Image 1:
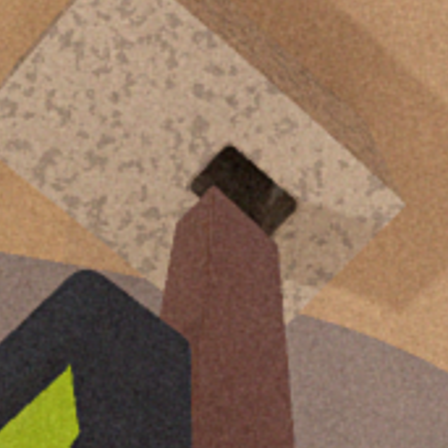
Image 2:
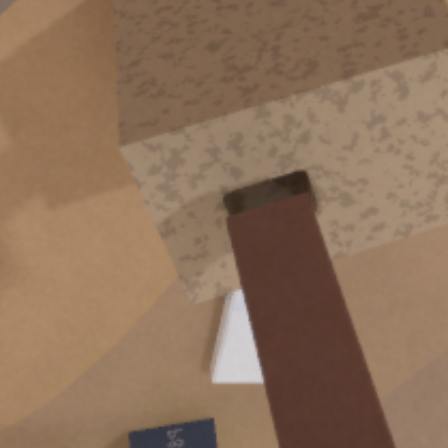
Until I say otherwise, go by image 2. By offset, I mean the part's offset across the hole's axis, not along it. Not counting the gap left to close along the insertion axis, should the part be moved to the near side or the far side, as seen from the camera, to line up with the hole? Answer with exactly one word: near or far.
far

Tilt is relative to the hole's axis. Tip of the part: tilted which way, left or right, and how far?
2° to the left
